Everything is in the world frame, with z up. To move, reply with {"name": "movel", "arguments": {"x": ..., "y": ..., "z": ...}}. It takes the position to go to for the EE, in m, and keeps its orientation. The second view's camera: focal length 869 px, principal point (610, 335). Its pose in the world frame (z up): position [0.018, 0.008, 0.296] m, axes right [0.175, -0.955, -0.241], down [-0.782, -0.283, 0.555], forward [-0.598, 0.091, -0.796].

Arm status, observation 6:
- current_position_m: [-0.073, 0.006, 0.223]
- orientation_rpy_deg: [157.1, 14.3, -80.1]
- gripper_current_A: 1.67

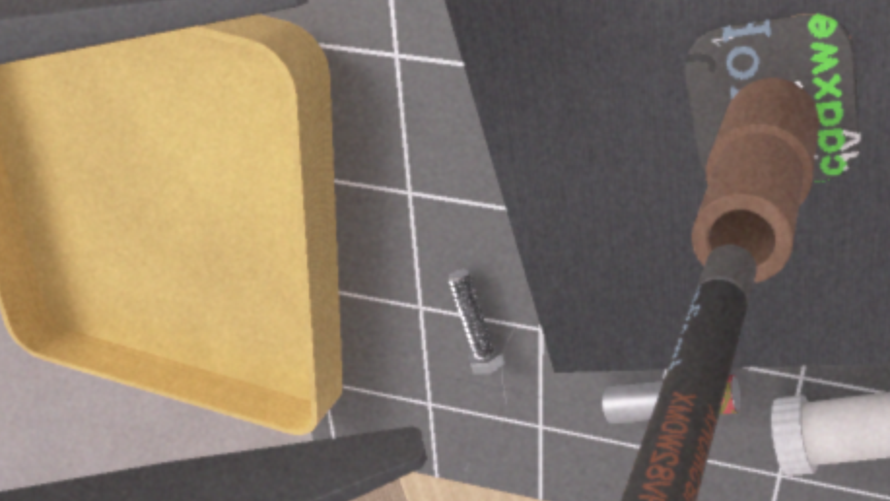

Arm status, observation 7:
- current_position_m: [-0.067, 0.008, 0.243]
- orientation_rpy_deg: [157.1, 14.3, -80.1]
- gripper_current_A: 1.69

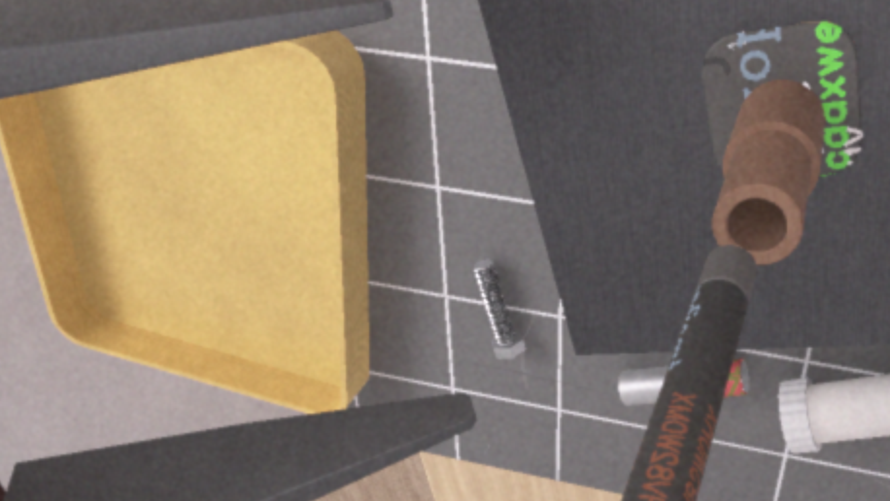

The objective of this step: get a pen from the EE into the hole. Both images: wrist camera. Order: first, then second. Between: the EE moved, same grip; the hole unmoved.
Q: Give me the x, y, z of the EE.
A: [-0.067, 0.008, 0.243]
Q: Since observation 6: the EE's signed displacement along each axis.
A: [0.006, 0.002, 0.020]
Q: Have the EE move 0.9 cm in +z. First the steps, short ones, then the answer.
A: Now at [-0.067, 0.008, 0.243]
Move by [0.000, 0.000, 0.009]
x: -0.067 + 0.000 = -0.067
y: 0.008 + 0.000 = 0.008
z: 0.243 + 0.009 = 0.252
Answer: {"name": "movel", "arguments": {"x": -0.067, "y": 0.008, "z": 0.252}}
